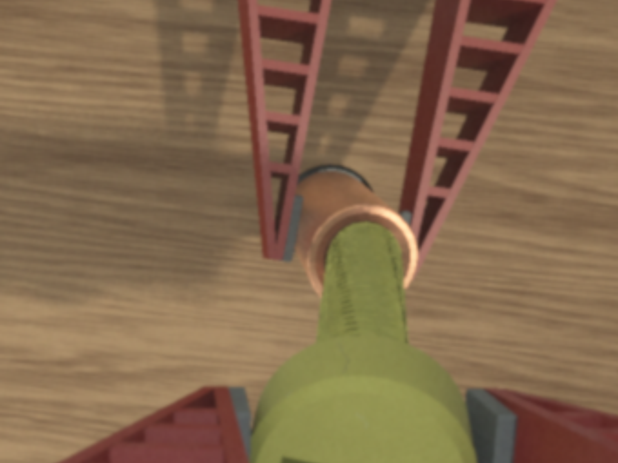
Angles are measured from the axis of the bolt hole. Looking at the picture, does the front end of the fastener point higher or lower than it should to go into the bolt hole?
higher
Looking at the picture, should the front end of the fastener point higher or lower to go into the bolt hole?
lower
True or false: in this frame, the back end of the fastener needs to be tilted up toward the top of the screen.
True
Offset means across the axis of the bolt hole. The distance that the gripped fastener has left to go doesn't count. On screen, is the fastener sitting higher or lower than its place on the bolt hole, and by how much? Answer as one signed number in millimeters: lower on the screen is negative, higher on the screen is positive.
+1.1 mm
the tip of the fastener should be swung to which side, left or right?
left
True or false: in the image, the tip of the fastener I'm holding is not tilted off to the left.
True
